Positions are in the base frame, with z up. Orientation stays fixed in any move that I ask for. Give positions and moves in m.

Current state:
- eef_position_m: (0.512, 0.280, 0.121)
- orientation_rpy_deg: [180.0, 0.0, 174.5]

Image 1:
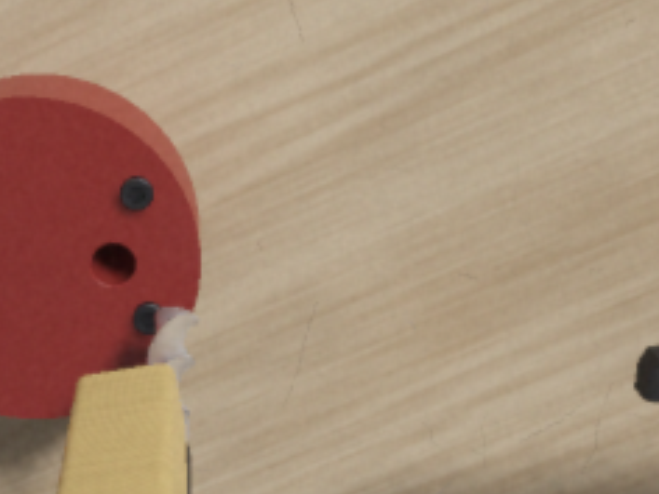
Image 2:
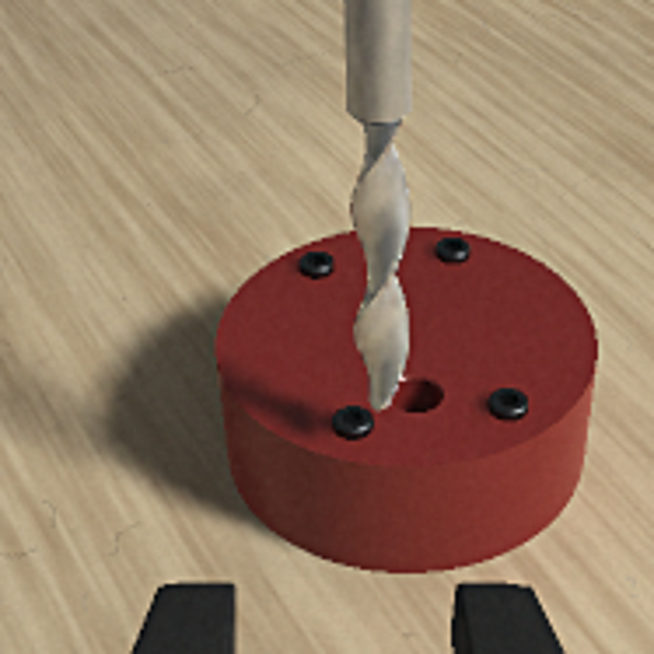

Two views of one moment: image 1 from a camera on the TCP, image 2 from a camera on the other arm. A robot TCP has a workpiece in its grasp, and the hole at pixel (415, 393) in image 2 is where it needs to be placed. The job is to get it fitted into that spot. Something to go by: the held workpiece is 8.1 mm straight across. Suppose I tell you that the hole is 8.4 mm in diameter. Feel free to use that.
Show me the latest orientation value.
[180.0, 0.0, 174.5]
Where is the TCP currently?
(0.512, 0.280, 0.121)
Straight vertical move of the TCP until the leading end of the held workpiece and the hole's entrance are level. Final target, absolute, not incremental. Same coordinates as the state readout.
(0.512, 0.280, 0.110)
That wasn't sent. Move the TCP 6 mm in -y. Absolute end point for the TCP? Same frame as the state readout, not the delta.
(0.512, 0.274, 0.121)
